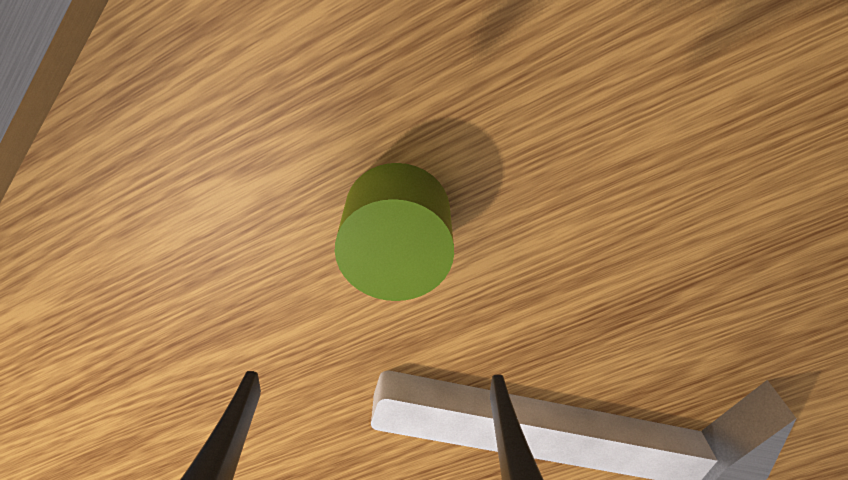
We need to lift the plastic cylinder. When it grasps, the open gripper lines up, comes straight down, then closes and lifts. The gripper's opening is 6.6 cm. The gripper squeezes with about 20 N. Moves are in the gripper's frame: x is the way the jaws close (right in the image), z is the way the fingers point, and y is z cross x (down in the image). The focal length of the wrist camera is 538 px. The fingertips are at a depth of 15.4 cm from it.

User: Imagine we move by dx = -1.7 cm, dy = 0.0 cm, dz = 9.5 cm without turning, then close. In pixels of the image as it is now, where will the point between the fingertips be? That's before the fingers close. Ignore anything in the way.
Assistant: (351, 221)

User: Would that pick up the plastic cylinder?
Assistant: No

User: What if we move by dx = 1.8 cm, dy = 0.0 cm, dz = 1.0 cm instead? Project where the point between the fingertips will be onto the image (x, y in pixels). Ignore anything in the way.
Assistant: (438, 361)

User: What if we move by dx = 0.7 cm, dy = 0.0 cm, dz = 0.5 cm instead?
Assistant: (402, 371)
